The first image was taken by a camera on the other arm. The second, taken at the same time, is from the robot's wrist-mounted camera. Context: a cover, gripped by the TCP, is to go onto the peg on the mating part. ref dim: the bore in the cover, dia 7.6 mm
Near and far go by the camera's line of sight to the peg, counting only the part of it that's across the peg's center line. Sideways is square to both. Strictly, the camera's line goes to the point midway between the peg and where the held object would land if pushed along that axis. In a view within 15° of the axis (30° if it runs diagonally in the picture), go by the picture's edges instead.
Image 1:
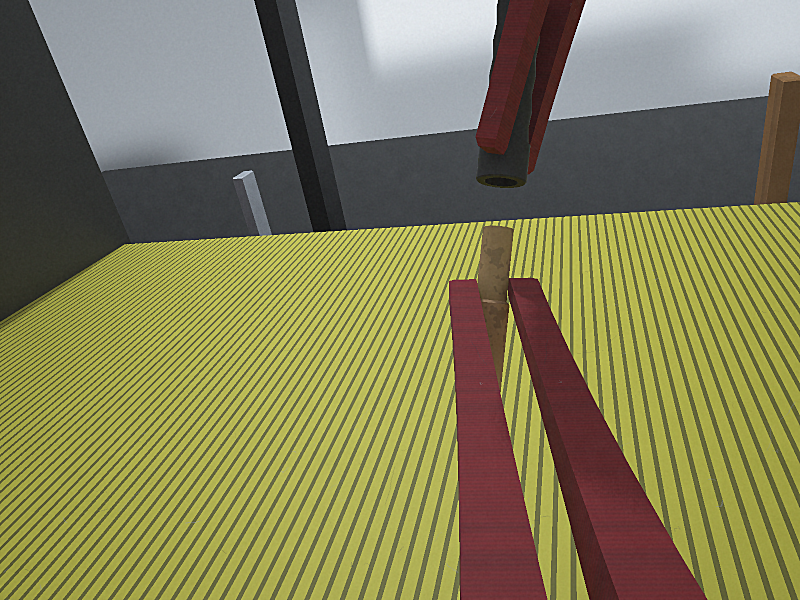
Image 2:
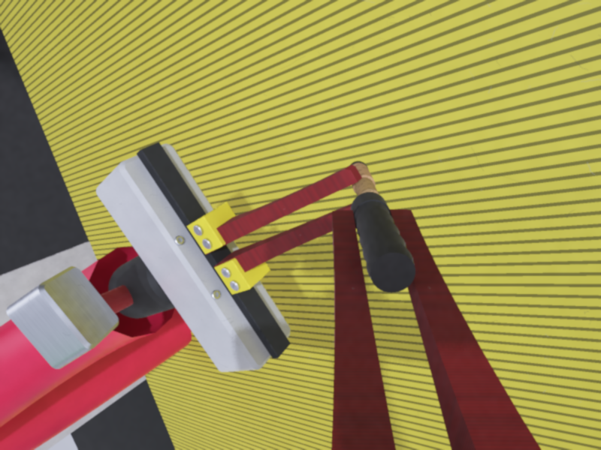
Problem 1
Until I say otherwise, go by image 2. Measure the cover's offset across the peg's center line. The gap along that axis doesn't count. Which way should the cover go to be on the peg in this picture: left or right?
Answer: right
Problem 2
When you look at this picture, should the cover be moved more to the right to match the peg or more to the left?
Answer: right
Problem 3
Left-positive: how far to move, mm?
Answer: -1.5 mm
